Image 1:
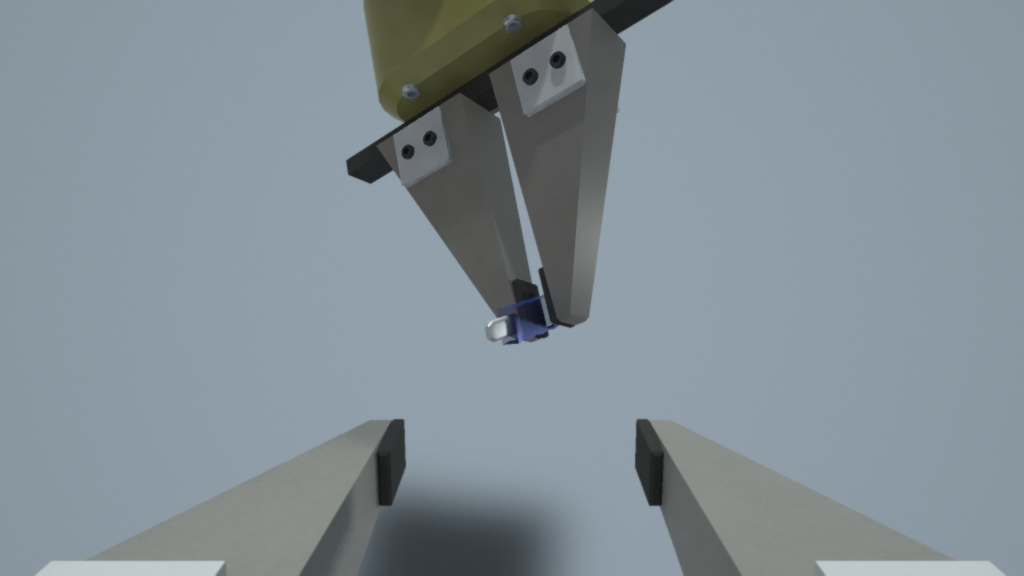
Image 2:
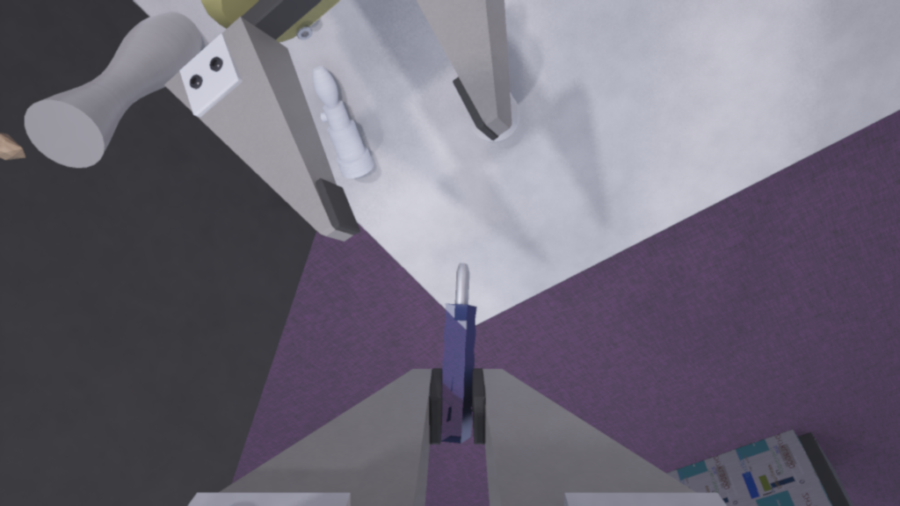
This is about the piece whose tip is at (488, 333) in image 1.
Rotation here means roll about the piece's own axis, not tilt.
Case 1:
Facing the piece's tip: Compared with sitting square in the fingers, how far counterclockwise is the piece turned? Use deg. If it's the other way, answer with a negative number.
-15

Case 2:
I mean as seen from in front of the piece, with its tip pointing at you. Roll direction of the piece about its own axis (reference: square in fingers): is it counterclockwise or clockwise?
Clockwise

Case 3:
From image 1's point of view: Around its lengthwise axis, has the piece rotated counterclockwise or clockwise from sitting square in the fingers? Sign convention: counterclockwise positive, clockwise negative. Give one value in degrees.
-15
